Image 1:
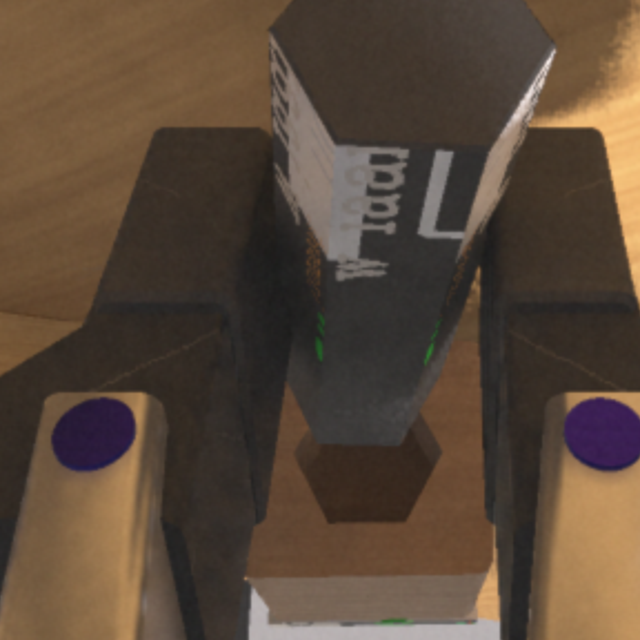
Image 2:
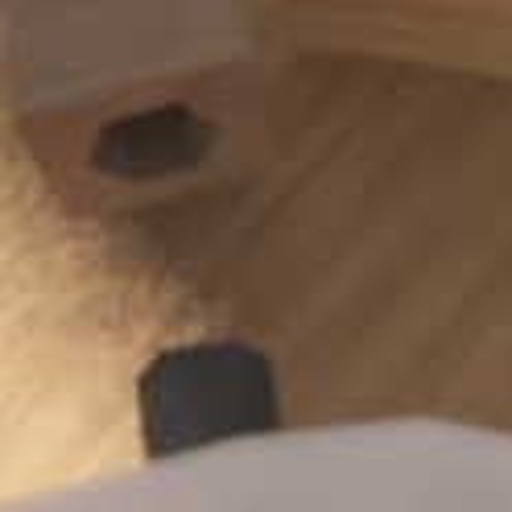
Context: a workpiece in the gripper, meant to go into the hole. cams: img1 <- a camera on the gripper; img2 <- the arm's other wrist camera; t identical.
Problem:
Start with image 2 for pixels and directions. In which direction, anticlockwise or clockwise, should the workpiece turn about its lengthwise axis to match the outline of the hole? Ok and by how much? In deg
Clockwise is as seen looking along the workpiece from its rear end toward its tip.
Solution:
Anticlockwise, 1°
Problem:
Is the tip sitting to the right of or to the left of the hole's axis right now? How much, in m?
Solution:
0.000 m
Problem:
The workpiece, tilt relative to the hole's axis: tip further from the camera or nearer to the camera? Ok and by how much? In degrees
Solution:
0°
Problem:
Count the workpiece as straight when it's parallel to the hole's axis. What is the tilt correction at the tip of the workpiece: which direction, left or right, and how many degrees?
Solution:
Left, 4°
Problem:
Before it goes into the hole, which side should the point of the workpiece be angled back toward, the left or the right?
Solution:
It should be angled back toward the left.
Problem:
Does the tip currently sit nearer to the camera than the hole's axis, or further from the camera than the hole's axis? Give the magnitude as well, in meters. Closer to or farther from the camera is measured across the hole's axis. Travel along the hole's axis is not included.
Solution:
0.000 m
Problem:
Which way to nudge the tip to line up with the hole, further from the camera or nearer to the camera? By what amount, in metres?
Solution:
0.000 m
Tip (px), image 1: x=361, y=374
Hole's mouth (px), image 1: x=368, y=452
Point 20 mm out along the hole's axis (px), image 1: x=364, y=409
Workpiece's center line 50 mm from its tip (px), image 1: x=395, y=154
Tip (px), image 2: x=202, y=365
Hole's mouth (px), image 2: x=154, y=145
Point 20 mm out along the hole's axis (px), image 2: x=182, y=275
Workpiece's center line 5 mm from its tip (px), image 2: x=207, y=403
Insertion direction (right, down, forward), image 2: [-0.20, -0.90, 0.39]
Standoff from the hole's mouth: 0.032 m
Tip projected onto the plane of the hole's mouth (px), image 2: x=154, y=146
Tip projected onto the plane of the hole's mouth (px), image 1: x=368, y=450
